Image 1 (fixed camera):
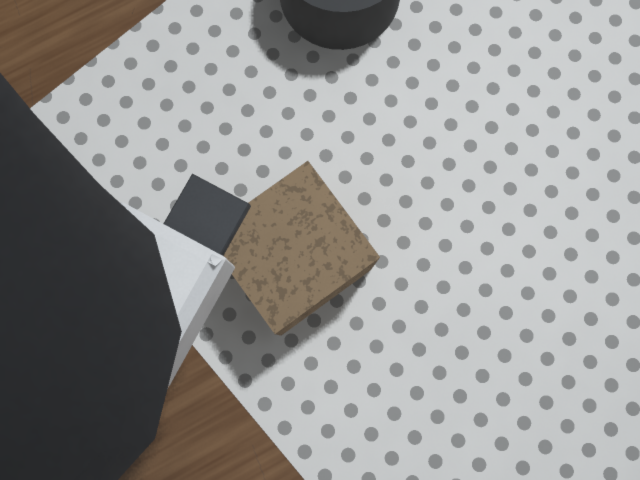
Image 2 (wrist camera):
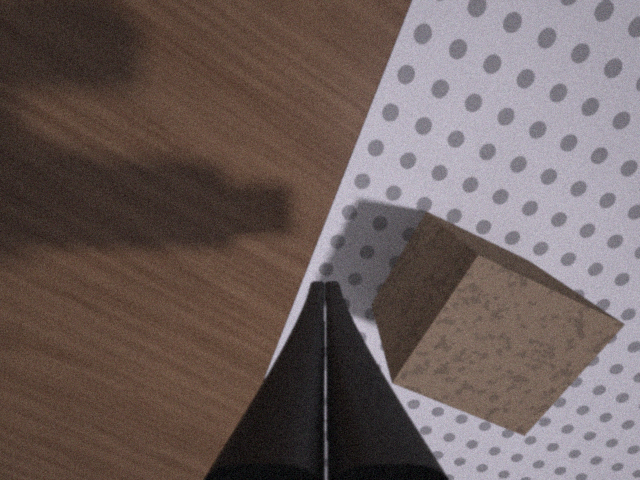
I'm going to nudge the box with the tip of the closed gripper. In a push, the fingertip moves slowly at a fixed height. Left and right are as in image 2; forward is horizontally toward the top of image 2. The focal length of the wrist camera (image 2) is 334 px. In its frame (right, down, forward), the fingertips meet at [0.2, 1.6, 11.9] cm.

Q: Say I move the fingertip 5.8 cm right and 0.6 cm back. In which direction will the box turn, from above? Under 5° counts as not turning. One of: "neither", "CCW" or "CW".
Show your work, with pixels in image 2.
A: The push goes from [324, 285] to [483, 301].
In image 2, it goes mostly right.
The center of mass is at [470, 312]. Projected to the push's height, it's at [494, 343].
The push's line passes above the center of mass.
Pushing right, above the center of mass, turns it clockwise.
Answer: CW

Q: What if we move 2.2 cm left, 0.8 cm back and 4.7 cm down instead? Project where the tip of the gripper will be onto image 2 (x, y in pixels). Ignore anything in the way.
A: [280, 257]

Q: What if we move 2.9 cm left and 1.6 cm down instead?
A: [252, 266]

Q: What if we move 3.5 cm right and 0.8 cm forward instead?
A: [424, 264]

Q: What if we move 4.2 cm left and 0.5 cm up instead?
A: [204, 290]

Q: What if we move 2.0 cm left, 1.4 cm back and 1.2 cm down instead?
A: [274, 303]
